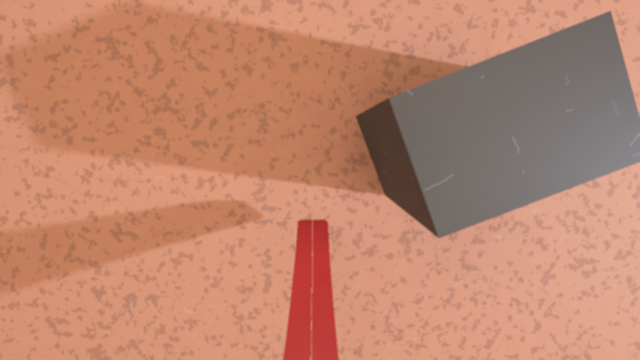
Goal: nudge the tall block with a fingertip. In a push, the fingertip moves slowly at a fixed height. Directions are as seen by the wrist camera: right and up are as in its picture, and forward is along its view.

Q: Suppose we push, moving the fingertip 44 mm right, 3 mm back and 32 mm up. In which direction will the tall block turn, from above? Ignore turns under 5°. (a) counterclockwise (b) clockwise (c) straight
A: c

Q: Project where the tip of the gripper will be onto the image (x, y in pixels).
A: (432, 138)

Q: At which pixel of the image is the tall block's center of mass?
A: (462, 131)

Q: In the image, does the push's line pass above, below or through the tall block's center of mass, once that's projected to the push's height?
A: Through it

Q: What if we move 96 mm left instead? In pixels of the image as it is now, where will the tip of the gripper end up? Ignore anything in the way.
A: (57, 225)

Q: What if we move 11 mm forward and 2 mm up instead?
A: (313, 216)

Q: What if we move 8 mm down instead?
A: (312, 246)
